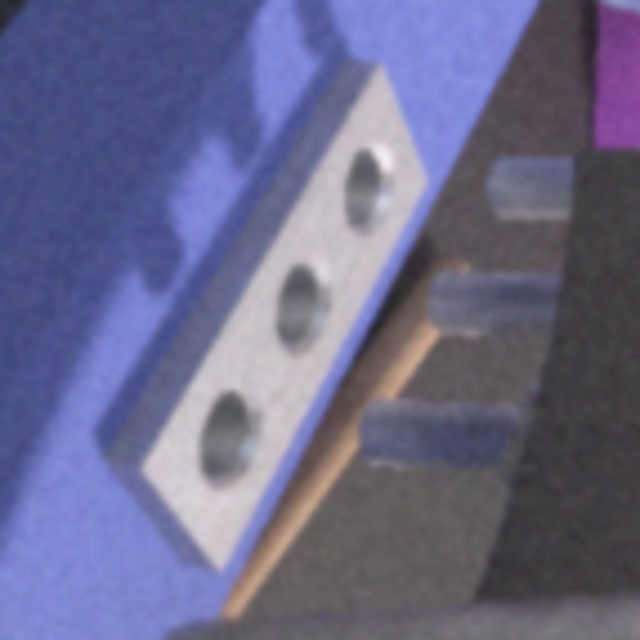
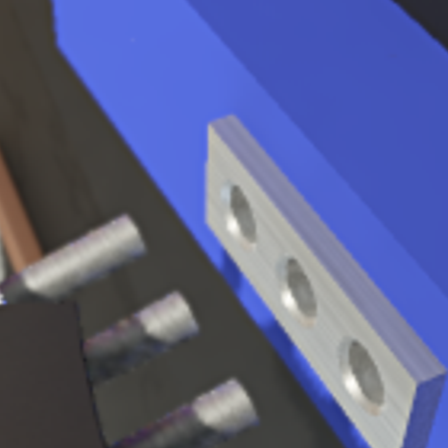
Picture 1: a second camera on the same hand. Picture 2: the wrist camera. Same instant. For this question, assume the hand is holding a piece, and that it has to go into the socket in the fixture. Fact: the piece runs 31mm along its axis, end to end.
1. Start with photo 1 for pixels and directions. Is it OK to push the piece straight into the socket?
Not yet. Swing the piece's rear end 6° down in the image and 10° away from the camera, pivoting on its leading end. Move the piece 2.1 mm down in the image and 1.2 mm toward the camera. Then push it straight in.
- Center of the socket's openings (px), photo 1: [304, 305]
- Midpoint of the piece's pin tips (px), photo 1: [445, 302]
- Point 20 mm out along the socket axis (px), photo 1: [546, 348]
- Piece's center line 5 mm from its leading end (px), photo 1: [501, 304]
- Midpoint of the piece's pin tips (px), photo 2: [187, 313]
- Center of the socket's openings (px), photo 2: [295, 291]
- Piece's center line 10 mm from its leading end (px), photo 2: [99, 360]
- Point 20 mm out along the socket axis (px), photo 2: [113, 361]
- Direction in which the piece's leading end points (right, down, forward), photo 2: [0.88, -0.47, 0.01]
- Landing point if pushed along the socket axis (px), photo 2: [283, 276]
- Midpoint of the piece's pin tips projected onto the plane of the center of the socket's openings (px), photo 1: [317, 280]
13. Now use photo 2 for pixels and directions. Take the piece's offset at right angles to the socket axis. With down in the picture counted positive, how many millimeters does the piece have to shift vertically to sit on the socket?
1.8 mm
